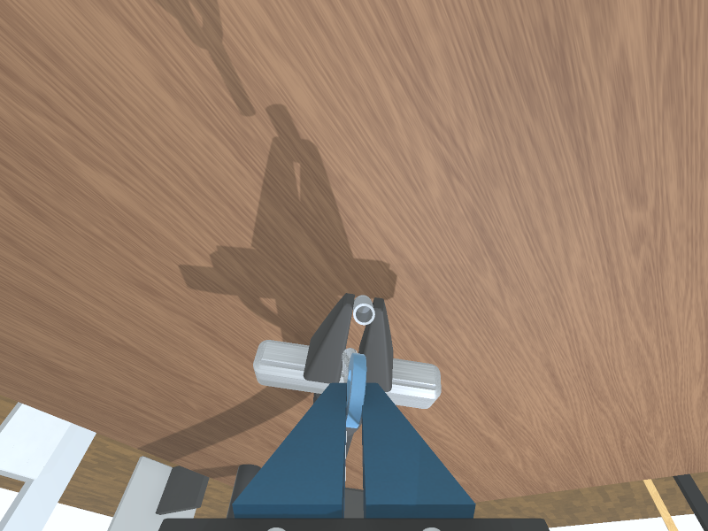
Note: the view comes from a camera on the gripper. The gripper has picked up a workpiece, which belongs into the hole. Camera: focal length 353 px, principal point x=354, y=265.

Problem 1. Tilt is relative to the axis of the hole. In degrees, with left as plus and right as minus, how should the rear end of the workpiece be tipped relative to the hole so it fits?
+3°

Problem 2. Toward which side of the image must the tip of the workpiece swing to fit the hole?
Right

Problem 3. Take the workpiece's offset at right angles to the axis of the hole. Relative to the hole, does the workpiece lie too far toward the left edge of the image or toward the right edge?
It lies too far toward the left edge.

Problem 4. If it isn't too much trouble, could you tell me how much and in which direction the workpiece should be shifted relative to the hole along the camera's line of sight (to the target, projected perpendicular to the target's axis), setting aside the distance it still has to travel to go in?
19 mm toward the camera
